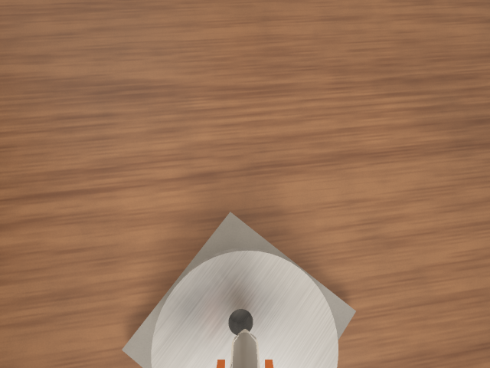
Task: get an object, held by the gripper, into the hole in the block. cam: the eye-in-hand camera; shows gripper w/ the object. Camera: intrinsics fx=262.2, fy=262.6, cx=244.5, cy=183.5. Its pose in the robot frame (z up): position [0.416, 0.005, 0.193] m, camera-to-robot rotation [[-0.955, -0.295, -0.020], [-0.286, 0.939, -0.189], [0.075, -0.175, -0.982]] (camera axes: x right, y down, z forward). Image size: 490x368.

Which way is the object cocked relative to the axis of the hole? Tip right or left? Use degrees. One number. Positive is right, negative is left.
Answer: 6.1
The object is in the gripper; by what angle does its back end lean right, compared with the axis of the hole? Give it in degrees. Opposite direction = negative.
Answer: -6.1
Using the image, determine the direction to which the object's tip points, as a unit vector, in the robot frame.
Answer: [-0.02, -0.19, -0.98]
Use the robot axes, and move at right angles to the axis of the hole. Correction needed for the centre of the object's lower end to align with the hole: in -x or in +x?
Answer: +x
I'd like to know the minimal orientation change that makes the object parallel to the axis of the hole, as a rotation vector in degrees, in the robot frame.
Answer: [11, -1, 0]
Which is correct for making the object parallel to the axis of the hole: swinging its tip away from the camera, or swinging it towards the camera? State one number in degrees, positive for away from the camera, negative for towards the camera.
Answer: 9.1
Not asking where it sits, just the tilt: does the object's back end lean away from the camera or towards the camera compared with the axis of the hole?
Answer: away
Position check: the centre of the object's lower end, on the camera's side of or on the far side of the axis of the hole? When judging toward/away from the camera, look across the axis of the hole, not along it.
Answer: far side
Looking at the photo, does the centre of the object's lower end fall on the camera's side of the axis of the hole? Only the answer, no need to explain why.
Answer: no
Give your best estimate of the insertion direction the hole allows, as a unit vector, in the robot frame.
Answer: [0.00, 0.00, -1.00]
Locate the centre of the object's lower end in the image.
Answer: (245, 332)
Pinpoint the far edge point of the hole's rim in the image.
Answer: (243, 335)
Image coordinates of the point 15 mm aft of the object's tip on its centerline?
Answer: (245, 349)
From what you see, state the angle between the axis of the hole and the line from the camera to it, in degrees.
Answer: 18.0 deg
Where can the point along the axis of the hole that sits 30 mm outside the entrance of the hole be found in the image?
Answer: (244, 345)
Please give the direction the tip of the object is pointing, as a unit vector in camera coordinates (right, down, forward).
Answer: [0.00, 0.00, 1.00]
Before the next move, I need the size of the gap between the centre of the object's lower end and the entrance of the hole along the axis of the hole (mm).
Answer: 2.9 mm
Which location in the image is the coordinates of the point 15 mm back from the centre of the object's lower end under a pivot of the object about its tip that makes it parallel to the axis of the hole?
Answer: (247, 343)
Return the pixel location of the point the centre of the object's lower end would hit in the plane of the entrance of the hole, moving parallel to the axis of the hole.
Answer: (244, 330)
